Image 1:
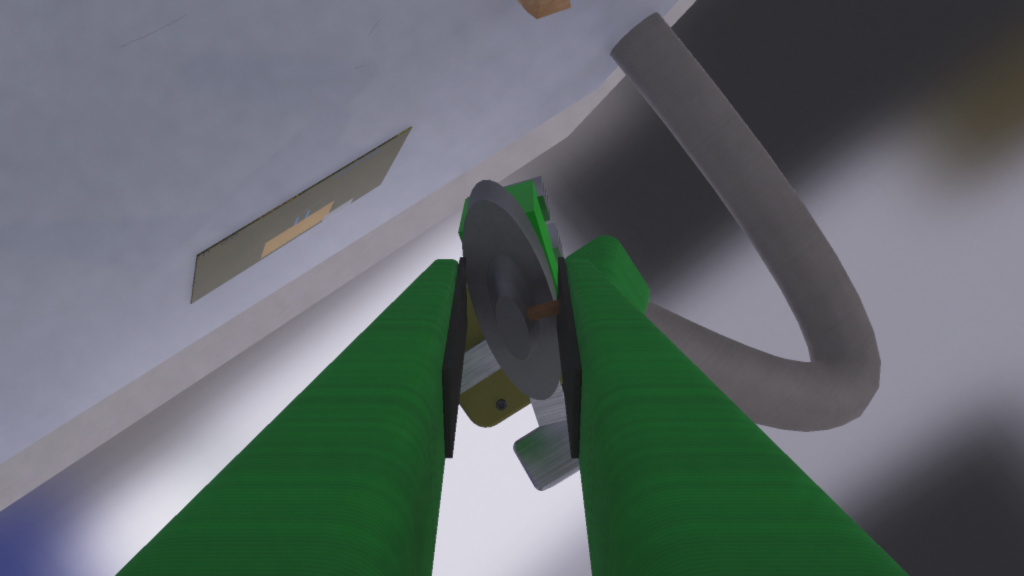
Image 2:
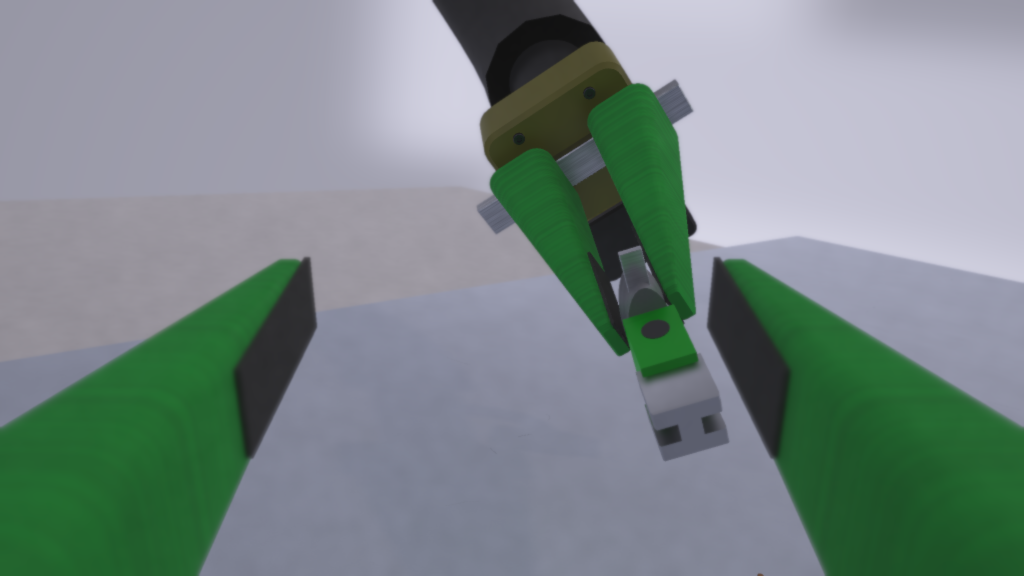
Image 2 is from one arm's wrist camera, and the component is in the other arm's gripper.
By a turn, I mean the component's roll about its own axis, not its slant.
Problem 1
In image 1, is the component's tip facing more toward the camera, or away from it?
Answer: Away
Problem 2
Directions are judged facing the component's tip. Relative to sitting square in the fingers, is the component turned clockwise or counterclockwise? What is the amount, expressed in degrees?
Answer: 17° clockwise
